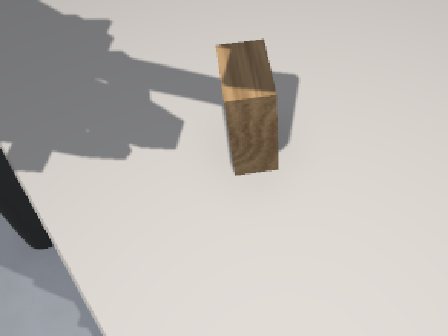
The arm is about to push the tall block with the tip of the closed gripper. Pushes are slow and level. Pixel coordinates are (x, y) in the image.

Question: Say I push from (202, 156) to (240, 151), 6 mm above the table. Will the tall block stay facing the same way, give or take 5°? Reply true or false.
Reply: false
